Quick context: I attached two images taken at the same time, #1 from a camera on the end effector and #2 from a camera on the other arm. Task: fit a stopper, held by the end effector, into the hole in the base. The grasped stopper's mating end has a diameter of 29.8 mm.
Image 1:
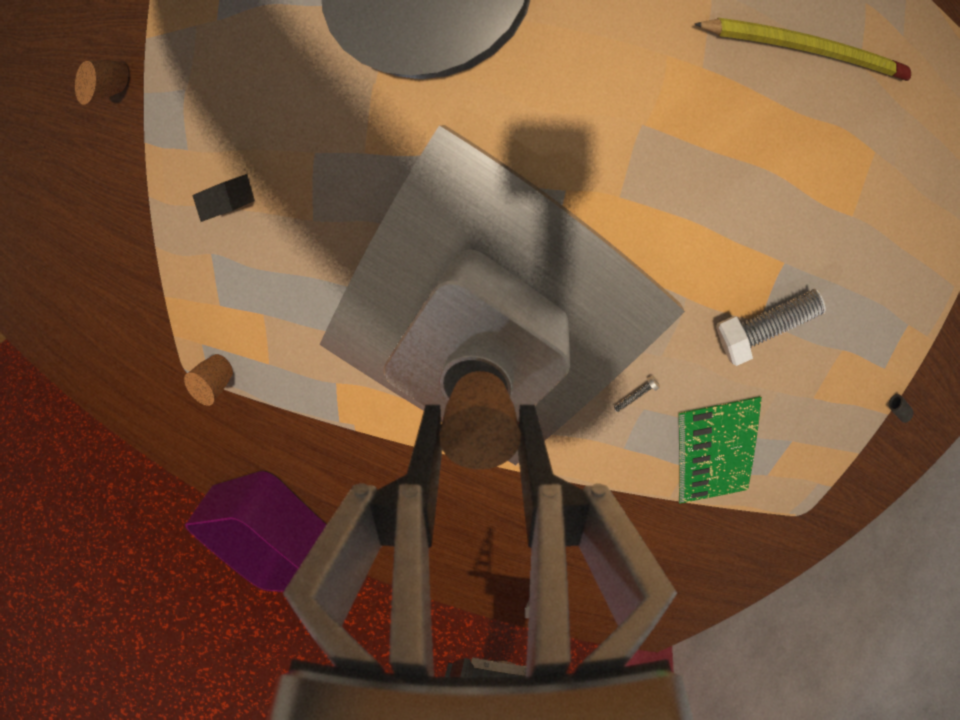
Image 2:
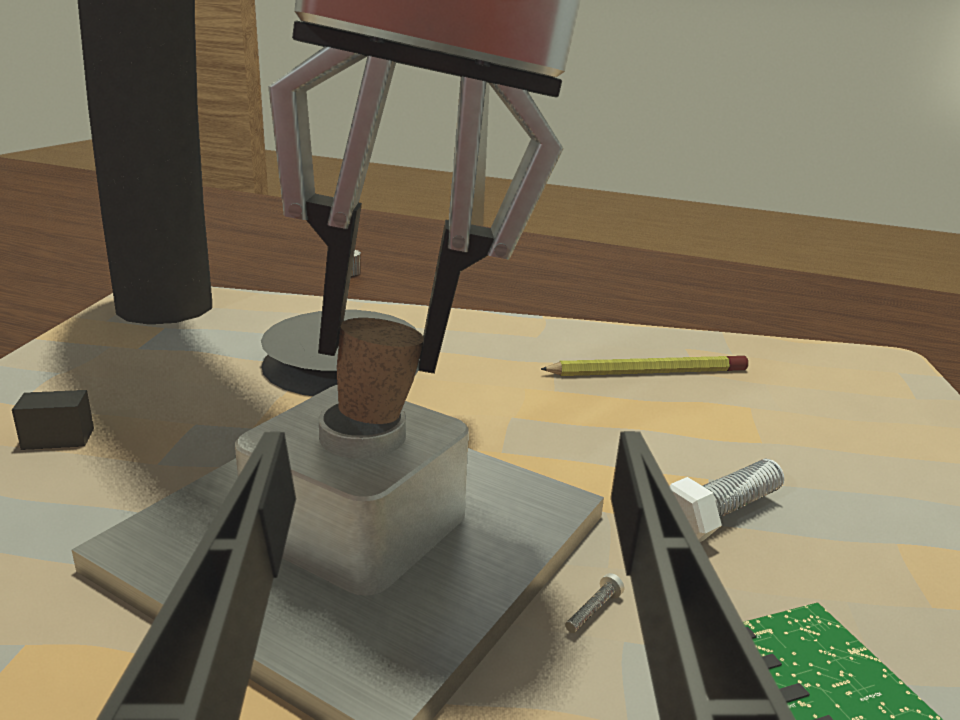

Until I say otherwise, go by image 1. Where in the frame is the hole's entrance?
[475, 387]
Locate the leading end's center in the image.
[480, 394]
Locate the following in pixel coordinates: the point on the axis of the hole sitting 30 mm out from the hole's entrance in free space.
[462, 432]
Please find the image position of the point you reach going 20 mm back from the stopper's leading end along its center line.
[480, 420]
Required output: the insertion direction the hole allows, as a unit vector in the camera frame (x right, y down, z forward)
[0.16, -0.55, 0.82]
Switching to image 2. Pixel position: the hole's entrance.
[362, 416]
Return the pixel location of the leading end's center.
[369, 410]
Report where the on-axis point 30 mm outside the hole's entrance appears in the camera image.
[360, 346]
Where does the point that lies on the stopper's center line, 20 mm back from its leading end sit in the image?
[377, 362]
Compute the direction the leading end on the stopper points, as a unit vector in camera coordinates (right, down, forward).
[-0.20, 0.93, 0.32]
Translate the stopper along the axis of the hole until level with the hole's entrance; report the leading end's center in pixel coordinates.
[369, 417]
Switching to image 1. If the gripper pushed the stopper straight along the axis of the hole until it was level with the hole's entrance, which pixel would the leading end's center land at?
[481, 389]
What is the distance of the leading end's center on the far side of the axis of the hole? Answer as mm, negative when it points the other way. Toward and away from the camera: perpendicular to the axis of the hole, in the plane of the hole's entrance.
0.4
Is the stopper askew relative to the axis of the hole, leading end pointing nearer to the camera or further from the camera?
further
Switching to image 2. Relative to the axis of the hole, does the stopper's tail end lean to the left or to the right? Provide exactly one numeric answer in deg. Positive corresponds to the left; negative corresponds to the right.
-10
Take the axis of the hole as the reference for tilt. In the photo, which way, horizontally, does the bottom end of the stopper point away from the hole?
Left
